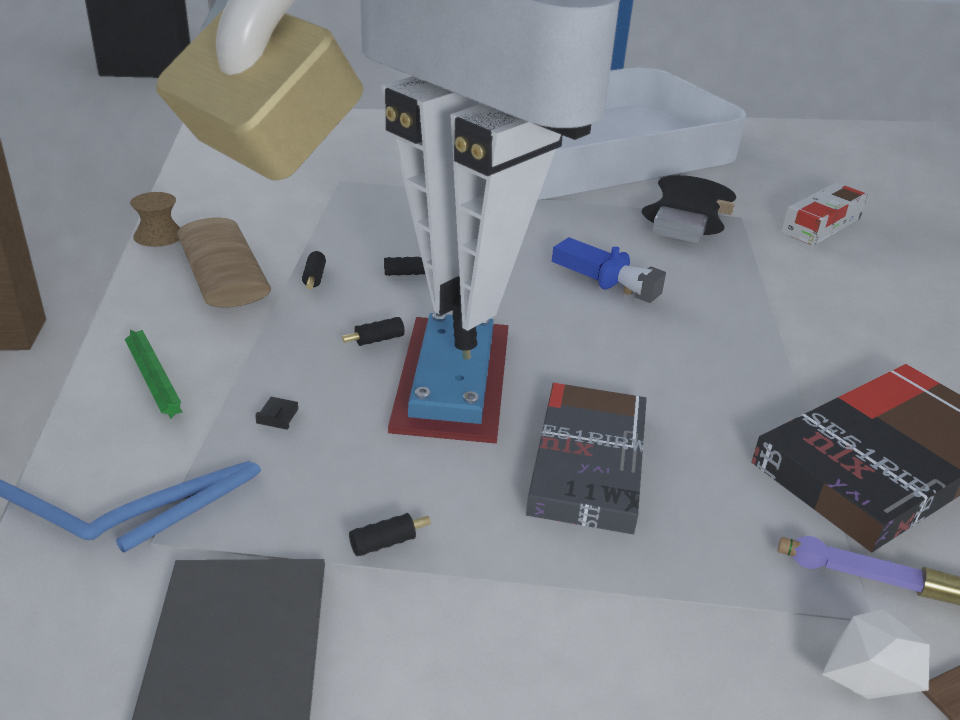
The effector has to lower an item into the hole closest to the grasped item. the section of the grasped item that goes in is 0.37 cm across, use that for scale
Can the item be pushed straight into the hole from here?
No. Tilt the item's back end 6° right and 2° to the far side, pivoting on its leading end. Move the item 2.8 mm left and 3.4 mm to the near side. Then guide it straight in.
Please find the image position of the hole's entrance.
[459, 377]
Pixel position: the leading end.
[466, 357]
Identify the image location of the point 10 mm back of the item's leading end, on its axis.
[465, 339]
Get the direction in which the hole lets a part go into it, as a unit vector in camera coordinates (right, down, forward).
[-0.06, 0.82, 0.57]
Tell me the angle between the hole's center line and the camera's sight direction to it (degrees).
54
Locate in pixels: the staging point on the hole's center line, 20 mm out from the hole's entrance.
[461, 341]
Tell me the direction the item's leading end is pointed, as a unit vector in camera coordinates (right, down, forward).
[0.04, 0.79, 0.61]
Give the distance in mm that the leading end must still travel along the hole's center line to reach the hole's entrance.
9.1 mm
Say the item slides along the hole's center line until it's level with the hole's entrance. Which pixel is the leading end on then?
[465, 373]
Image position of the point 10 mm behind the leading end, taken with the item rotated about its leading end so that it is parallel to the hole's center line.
[467, 338]
